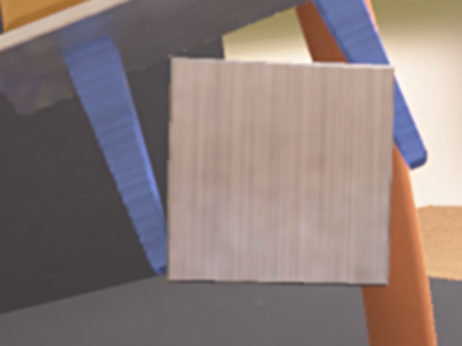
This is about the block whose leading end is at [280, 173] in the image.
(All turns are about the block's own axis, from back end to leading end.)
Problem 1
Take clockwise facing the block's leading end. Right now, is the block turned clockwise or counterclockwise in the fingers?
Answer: clockwise
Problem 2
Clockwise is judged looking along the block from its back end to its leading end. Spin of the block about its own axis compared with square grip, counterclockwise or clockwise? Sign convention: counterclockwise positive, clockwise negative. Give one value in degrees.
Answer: +24.2
